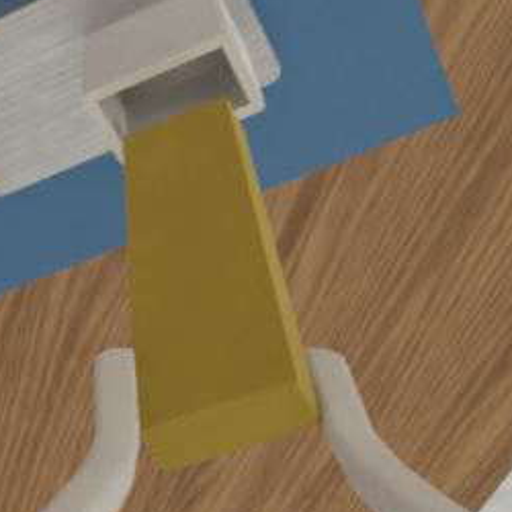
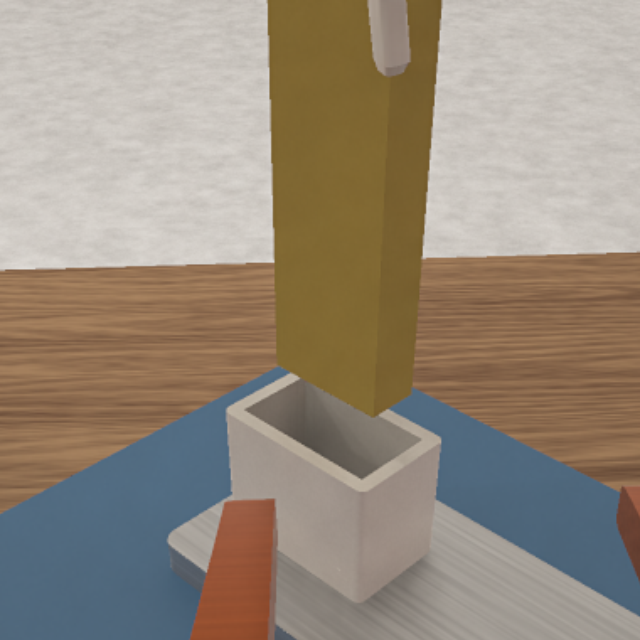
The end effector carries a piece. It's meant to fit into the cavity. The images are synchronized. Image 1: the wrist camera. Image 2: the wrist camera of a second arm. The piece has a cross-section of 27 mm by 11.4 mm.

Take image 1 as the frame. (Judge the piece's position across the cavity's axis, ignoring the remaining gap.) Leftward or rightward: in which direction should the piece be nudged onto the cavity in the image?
Leftward
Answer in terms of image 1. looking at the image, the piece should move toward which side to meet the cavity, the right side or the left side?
the left side
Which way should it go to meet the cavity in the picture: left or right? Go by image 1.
Left
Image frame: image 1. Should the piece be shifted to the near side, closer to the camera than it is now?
Yes
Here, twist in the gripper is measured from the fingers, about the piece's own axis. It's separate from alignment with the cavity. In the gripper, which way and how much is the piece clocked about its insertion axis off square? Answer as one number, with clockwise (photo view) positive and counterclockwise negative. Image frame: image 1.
-27.4°
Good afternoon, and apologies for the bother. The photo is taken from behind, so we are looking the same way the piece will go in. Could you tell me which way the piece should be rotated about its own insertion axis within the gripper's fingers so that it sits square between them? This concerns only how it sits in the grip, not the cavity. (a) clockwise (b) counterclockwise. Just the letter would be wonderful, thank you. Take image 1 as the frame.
a
